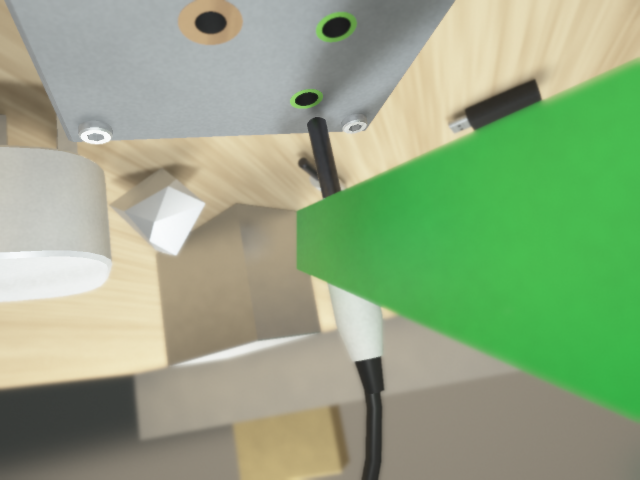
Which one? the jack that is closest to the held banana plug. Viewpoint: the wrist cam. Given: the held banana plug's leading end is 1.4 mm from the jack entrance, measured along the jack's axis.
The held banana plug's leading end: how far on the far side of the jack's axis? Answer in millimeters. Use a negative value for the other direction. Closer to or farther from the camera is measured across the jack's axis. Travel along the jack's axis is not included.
6
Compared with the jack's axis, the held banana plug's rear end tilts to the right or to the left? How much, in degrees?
0°
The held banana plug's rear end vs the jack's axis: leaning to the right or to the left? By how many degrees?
0°
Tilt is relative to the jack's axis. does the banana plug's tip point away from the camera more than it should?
no
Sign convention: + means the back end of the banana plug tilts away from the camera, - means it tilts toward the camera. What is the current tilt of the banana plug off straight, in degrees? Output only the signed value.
+2
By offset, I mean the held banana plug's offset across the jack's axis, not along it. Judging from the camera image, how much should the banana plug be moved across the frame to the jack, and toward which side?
1 mm toward the left
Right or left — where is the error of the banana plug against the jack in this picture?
Right
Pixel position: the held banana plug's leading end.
(315, 120)
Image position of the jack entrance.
(306, 99)
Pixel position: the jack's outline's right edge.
(318, 96)
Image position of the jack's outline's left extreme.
(294, 101)
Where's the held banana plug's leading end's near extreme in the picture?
(315, 117)
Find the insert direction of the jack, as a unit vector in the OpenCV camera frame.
[-0.19, -0.95, 0.26]
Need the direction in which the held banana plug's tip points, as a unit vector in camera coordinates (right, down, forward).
[-0.20, -0.96, 0.22]
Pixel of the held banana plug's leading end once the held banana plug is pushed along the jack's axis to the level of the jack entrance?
(314, 114)
